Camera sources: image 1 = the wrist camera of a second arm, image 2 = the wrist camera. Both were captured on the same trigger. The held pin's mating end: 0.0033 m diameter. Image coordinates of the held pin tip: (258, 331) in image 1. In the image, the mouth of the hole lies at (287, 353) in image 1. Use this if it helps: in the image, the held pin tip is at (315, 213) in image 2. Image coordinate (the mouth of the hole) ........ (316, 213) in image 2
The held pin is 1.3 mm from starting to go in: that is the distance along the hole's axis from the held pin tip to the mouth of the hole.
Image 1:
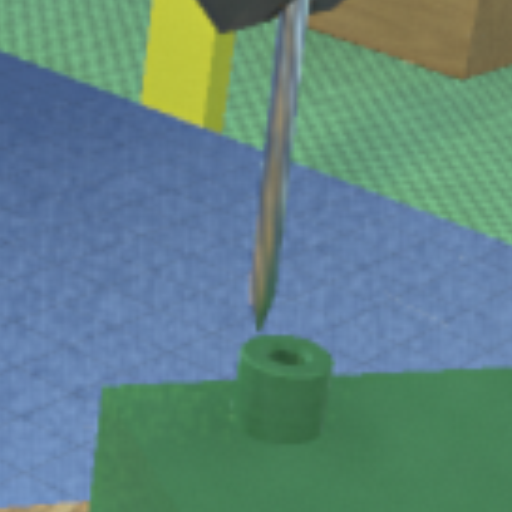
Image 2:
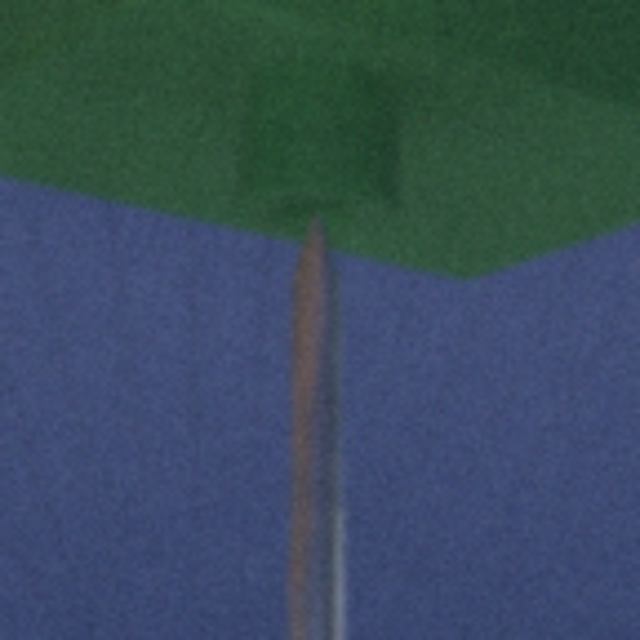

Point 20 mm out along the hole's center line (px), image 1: (312, 196)
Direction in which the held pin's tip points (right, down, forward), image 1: [-0.12, 0.92, 0.38]
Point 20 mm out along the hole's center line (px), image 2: (310, 500)
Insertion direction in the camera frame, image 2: [0.02, -0.93, 0.37]
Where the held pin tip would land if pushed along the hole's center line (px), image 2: (315, 194)
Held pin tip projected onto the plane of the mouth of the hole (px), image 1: (256, 341)
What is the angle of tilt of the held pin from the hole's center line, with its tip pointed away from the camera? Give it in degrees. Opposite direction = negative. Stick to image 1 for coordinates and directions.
-3
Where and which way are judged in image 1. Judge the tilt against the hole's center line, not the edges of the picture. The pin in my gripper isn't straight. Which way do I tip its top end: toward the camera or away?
Toward the camera.
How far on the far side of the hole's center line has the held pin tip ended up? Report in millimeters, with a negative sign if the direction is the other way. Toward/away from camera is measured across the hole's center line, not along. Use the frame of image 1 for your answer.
2.2
